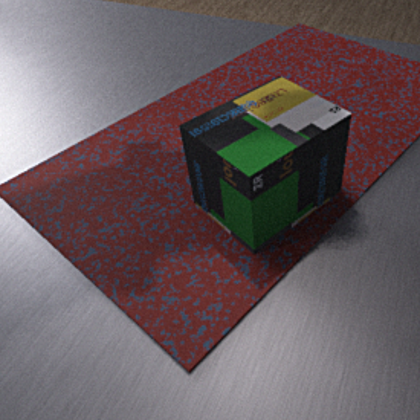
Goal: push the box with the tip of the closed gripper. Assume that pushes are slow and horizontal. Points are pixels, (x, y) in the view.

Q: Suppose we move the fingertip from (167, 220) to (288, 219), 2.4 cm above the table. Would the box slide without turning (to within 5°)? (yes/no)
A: no
